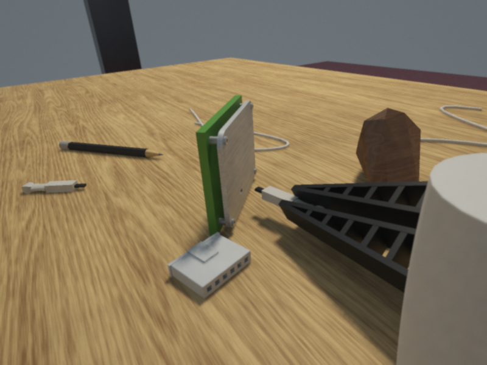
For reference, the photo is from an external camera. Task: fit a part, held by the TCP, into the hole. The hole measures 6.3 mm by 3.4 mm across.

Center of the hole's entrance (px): (241, 191)
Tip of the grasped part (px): (256, 188)
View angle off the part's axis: 53°
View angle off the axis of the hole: 77°
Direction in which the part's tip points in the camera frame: [-0.72, -0.29, 0.63]
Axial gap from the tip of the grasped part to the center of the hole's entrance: 12.3 mm
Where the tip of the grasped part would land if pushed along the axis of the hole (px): (240, 187)

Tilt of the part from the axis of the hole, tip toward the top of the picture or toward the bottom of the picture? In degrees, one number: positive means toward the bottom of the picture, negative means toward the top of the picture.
-16

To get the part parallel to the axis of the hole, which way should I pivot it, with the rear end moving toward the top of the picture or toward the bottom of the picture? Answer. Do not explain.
Up

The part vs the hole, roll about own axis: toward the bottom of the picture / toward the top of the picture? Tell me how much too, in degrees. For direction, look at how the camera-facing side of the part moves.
Can't tell exactly from this view: somewhere between 24° up and 40° down. I'd look again from closer, or from another side.

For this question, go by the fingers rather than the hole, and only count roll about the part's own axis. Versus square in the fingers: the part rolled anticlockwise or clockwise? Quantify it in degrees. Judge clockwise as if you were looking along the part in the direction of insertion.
Unclear from this view: somewhere between 45° clockwise and 19° anticlockwise. A closer look or another angle would help.

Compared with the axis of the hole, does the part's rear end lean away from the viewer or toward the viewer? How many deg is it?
Unclear from this view: somewhere between 33° toward and 1° toward. I'd look again from closer, or from another side.

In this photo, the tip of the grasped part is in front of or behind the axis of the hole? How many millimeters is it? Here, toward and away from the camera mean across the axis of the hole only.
Hard to tell from this view: somewhere between 7.0 mm in front and 8.0 mm behind. I'd look again from closer, or from another side.

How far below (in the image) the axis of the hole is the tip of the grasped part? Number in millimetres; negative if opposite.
-2.5

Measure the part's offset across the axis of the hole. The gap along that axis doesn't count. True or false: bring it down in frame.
True
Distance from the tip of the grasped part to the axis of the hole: 3.1 mm
